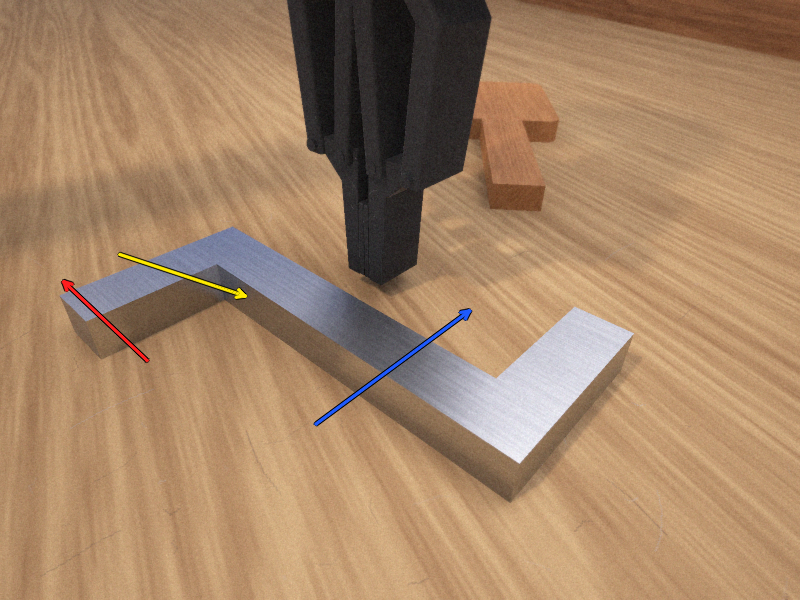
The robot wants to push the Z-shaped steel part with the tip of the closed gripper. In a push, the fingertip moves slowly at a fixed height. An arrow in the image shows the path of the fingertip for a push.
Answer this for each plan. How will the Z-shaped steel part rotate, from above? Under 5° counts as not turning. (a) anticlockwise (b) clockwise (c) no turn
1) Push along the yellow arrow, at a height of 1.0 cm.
c
